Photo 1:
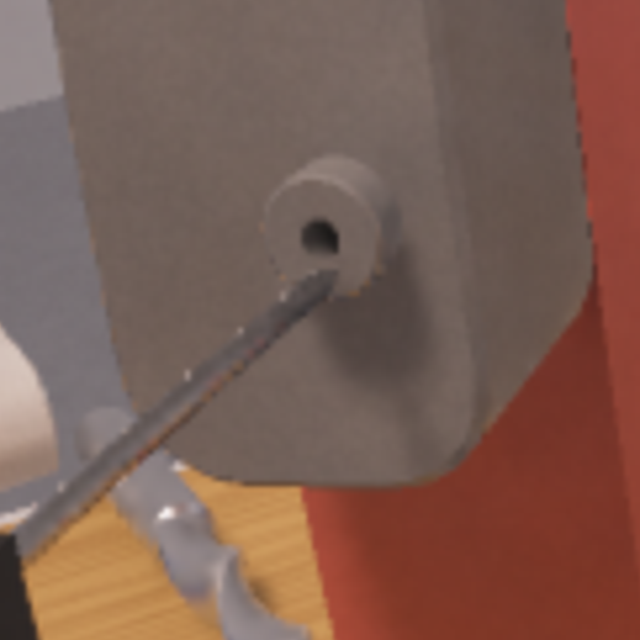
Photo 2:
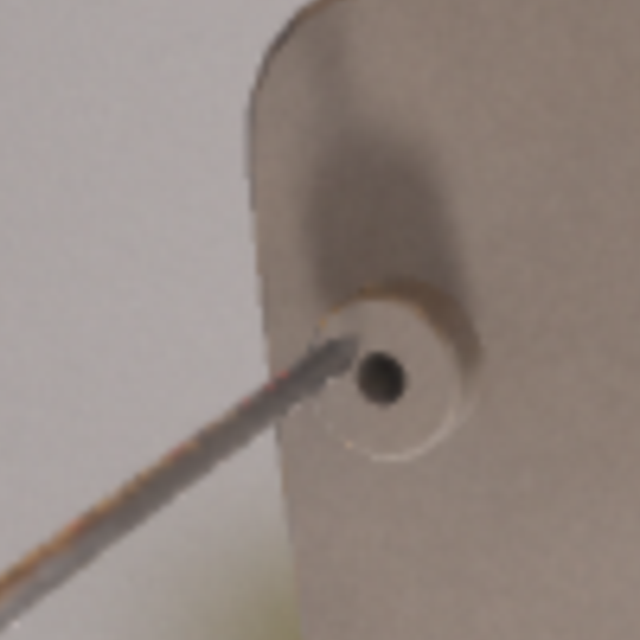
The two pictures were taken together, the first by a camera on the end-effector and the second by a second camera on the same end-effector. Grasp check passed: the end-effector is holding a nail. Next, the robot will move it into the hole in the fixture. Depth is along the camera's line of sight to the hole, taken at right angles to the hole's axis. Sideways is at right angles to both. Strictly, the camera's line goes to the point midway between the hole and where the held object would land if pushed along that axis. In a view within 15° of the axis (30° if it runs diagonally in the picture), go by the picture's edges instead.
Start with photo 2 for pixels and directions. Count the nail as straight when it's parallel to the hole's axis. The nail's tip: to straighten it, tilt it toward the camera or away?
Away, by 3°.
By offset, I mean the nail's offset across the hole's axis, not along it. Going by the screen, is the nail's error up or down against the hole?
The error is up on the screen.
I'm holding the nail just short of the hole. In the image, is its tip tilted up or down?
Up
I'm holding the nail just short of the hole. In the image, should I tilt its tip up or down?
Down
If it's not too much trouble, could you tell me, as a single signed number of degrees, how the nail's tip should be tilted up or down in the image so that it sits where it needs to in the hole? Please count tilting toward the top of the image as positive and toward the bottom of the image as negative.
-2°
